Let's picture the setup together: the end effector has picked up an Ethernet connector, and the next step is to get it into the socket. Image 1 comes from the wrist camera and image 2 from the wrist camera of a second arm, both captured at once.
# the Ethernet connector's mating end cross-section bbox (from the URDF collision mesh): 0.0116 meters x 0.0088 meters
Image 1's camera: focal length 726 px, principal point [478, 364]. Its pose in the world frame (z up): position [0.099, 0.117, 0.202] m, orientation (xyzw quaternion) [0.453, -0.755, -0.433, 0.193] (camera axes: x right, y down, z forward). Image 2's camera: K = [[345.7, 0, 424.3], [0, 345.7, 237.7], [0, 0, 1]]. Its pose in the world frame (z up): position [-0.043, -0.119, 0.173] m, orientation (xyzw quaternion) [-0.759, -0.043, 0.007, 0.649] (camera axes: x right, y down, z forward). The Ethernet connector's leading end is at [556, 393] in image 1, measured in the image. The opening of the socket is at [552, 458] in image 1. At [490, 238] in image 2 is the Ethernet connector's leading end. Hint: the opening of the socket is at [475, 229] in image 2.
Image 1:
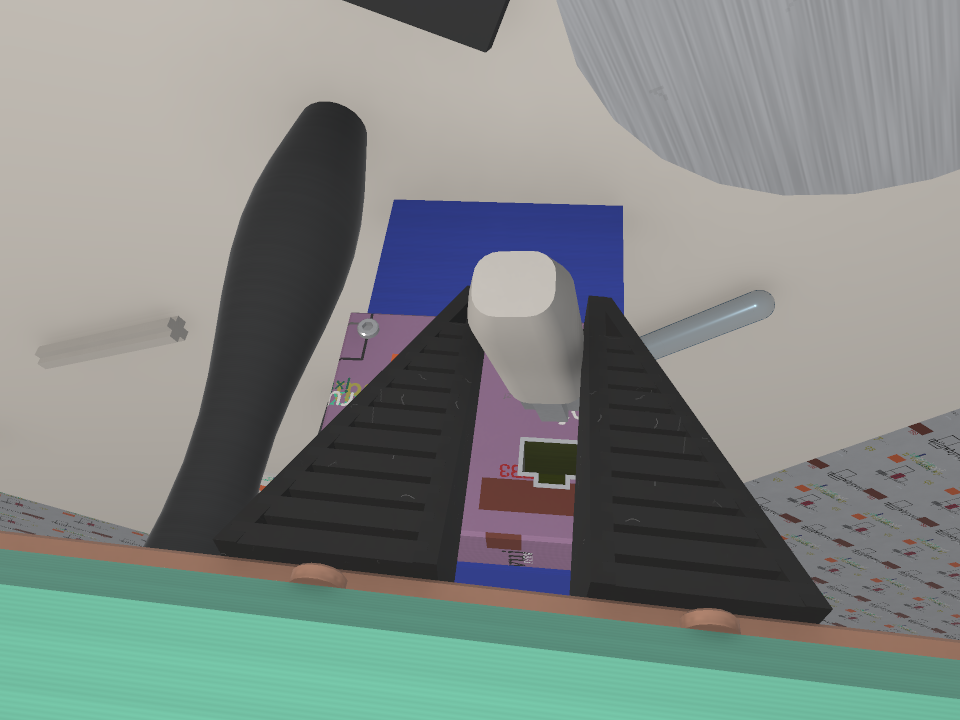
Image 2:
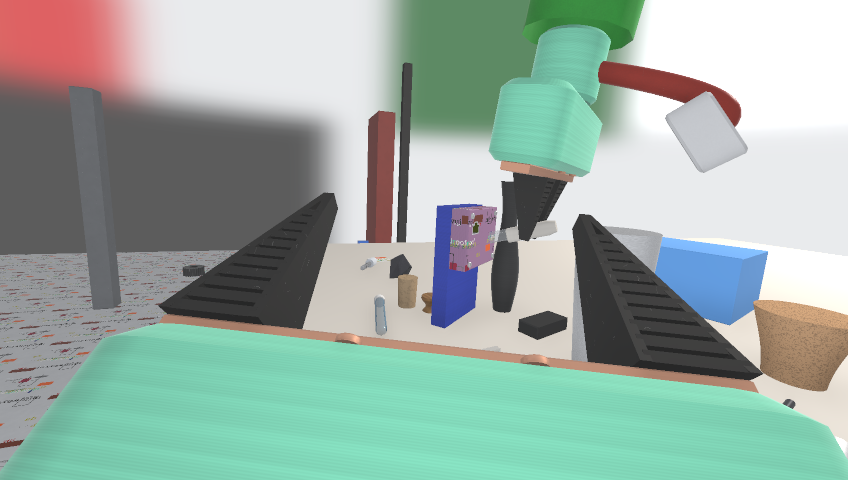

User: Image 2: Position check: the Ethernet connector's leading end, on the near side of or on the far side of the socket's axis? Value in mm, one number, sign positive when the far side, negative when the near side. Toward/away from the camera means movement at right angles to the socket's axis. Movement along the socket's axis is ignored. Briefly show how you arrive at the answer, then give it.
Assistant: Image 2: tip at [490, 238], socket at [475, 229]
Image 1: tip at [556, 393], socket at [552, 458]
Let g be the gap along the axis, d the offset away from image 2's camera, and s the offset downward in image 2
s ≈ 6.6 mm
In image 2 it looks 13.2 mm out along the axis: 0.92 g + 0.39 d = 13.2
In image 1 it looks -0.1 mm across the axis (right is positive): -0.99 d + 0.14 s = -0.1
Solving: g = 13.9 mm, d = 1.0 mm
Answer: 1.0
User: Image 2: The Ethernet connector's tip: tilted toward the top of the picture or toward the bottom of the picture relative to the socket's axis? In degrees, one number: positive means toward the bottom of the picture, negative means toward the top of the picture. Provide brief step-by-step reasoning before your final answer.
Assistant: Tip at [490, 238]
50 mm back along its center line: [552, 226]
If it were straight, that would be at [552, 246]
The difference has a component of 19.7 px toward the top of the picture
At about 1.29 px/mm, that's 19.7 / 1.29 = 15.3 mm
Its rear end leans asin(15.3 / 50) = 18° that way, so its tip points toward the bottom of the picture
Answer: 18
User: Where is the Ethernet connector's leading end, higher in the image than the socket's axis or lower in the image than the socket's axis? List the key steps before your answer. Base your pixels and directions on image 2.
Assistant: Tip at [490, 238], socket at [475, 229]
Gap along the axis ≈ 13.9 mm
Pushed straight in, it lands at [475, 236]
Its miss has a component of 7.7 px toward the bottom of the picture
Scale that way ≈ 1.16 px/mm
Offset = 7.7 / 1.16 = 6.6 mm
Answer: lower
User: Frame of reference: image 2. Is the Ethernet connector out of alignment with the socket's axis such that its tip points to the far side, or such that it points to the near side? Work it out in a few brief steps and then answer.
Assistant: If it were straight, the Ethernet connector would be seen about 70° from end-on
It's seen about 74° from end-on
Its rear end leans 74 - 70 = 4° to the far side, so its tip points to the near side
Answer: near side
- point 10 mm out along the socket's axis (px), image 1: [554, 434]
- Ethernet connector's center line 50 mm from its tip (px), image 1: [516, 292]
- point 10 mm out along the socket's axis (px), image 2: [486, 230]
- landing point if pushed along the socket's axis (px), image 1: [554, 429]
